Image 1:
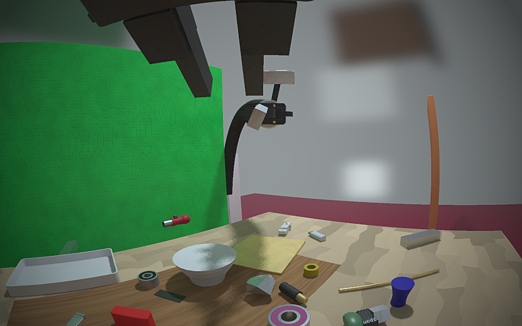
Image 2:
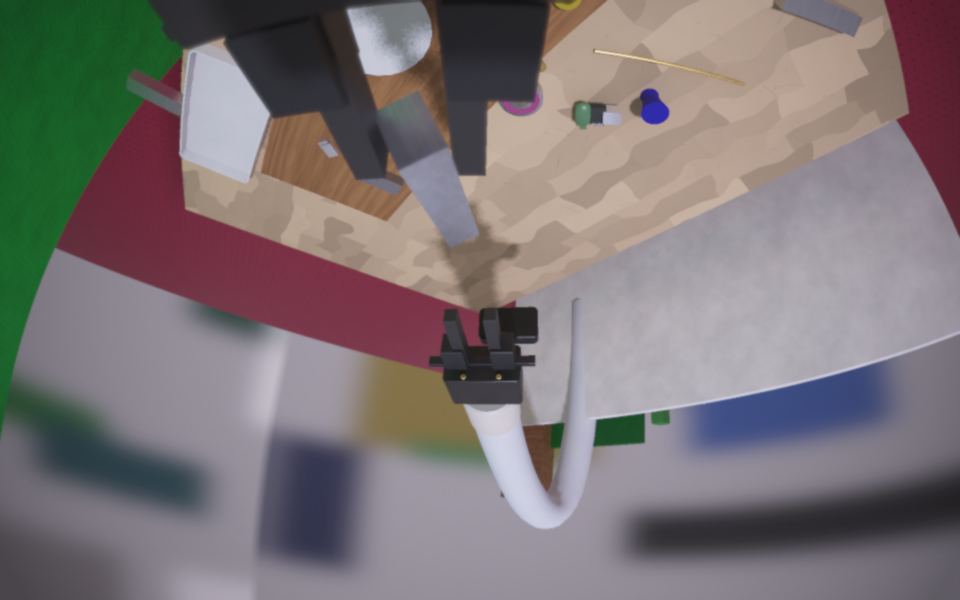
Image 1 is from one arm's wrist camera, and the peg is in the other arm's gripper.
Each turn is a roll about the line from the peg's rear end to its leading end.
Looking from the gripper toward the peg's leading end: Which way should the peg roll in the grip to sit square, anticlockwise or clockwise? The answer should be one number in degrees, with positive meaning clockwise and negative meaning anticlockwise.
25
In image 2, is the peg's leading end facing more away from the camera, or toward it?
Away
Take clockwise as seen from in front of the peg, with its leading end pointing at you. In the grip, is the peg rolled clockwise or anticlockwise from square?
Clockwise
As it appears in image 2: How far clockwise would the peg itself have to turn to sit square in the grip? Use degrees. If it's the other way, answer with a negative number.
25
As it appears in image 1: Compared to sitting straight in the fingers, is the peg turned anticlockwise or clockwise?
Clockwise
